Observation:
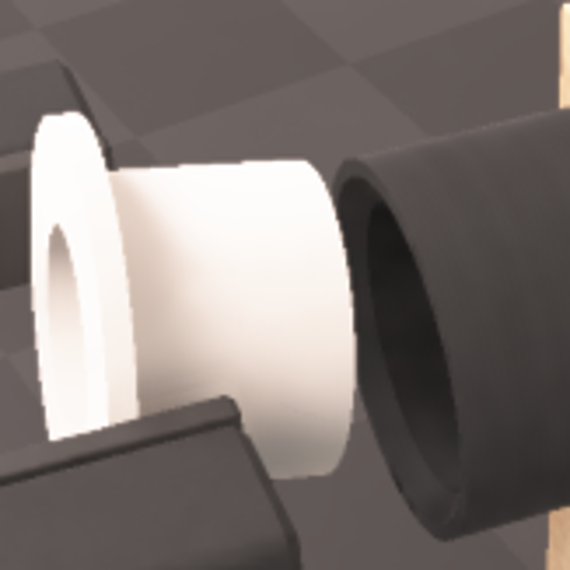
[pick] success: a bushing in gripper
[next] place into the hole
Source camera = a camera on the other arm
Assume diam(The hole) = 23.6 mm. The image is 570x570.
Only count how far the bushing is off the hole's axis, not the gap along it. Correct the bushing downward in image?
Yes
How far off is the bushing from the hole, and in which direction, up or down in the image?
4.1 mm up
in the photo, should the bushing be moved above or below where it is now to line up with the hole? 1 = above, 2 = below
2
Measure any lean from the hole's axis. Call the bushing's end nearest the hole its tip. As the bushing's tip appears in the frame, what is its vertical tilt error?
Tip tilted down
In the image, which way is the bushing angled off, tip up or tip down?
Tip down
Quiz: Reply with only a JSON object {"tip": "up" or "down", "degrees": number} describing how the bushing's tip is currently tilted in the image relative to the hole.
{"tip": "down", "degrees": 10}
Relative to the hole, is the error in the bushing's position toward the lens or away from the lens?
Toward the lens
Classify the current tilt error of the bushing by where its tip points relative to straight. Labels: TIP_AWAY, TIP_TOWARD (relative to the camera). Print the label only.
TIP_AWAY
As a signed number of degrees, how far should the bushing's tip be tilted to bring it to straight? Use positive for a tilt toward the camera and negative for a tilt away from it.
+3°
